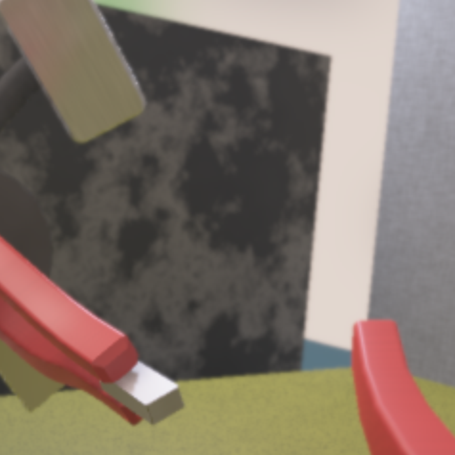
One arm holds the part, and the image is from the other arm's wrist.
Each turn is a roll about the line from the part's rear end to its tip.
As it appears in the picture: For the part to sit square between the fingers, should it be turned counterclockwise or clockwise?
counterclockwise
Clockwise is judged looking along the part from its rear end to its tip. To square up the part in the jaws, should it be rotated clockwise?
yes
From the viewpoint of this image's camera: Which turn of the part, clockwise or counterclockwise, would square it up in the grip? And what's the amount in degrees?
counterclockwise, 13 degrees
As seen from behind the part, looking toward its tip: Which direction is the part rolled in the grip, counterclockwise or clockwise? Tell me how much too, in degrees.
counterclockwise, 13 degrees
